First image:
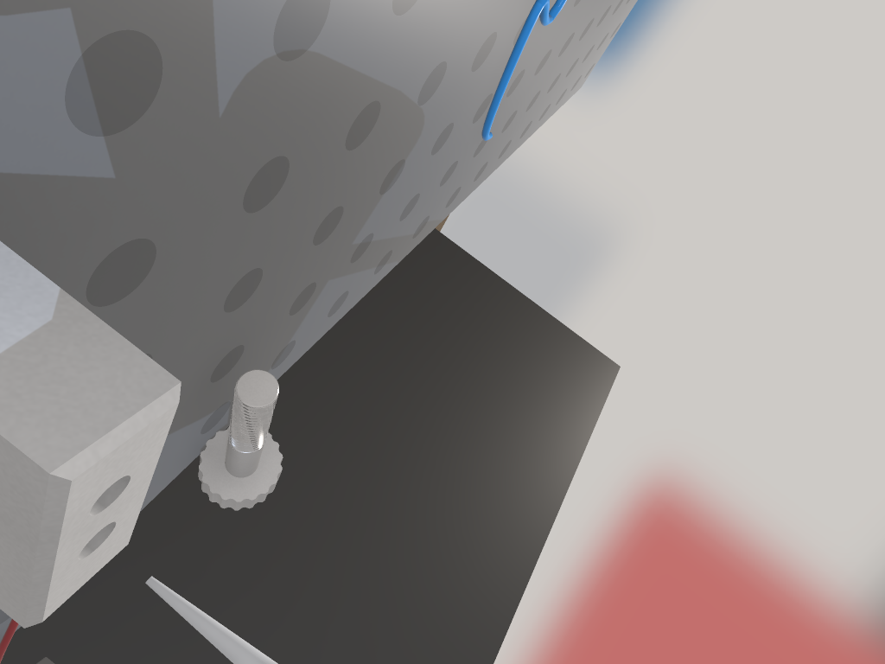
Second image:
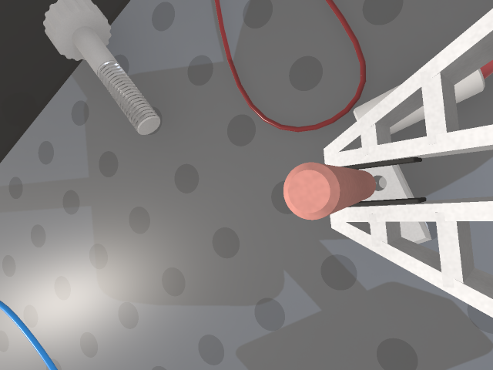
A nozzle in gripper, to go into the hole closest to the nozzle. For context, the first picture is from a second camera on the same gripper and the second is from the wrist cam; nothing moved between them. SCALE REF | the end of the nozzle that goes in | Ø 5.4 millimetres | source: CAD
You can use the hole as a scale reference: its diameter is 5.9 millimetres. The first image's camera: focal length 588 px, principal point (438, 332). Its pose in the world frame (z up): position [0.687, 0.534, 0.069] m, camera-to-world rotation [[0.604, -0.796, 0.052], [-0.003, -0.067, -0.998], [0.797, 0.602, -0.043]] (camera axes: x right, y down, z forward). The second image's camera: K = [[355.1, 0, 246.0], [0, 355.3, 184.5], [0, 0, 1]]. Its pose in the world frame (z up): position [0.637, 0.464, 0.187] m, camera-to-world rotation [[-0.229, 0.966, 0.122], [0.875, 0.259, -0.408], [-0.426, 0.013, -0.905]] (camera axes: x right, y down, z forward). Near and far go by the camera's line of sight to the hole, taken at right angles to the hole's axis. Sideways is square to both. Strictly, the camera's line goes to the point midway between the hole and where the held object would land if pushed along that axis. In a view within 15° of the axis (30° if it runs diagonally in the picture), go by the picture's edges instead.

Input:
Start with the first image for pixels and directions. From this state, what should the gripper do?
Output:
It's lined up and straight, so guide it straight in.
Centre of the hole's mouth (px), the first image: (97, 540)
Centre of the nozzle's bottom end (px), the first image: (148, 579)
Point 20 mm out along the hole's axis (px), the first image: (213, 632)
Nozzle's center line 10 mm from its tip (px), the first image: (206, 625)
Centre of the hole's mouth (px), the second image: (378, 183)
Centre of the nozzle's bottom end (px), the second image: (375, 183)
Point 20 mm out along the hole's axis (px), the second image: (372, 183)
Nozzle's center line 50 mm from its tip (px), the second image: (353, 185)
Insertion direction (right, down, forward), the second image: [0.43, -0.01, 0.90]
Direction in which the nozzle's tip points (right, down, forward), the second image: [0.42, -0.02, 0.91]
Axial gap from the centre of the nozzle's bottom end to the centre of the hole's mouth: 8.7 mm
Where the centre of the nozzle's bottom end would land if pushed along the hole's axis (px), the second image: (377, 183)
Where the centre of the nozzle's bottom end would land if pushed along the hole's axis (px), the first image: (98, 539)
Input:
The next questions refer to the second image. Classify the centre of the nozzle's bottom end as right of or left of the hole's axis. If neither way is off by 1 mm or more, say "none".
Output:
none
